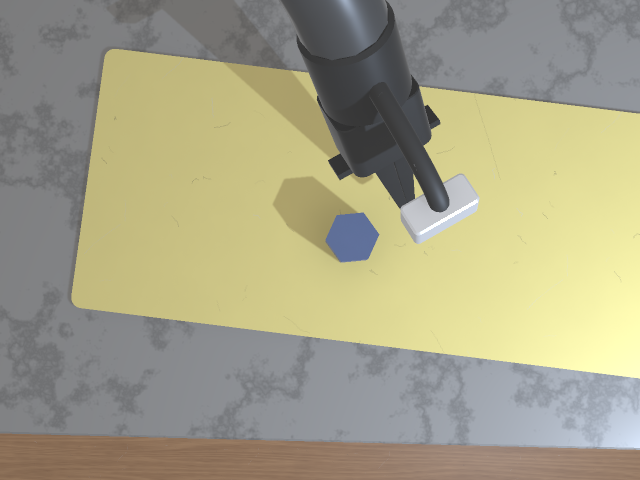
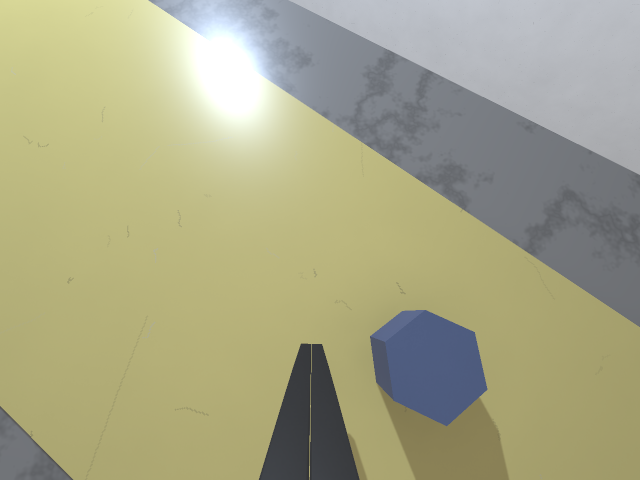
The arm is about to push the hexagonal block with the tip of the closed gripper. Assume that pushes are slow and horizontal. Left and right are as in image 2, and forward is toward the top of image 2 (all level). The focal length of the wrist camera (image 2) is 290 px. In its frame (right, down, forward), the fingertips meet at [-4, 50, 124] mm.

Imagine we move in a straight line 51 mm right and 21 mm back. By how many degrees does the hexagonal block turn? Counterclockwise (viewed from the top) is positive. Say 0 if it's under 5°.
41

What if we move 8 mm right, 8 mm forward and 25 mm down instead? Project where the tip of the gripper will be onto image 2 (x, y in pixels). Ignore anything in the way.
[327, 334]

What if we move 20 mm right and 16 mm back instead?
[359, 398]

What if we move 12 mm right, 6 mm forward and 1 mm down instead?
[339, 342]

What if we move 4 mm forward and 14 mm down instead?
[311, 344]

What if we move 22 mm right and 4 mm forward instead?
[362, 345]
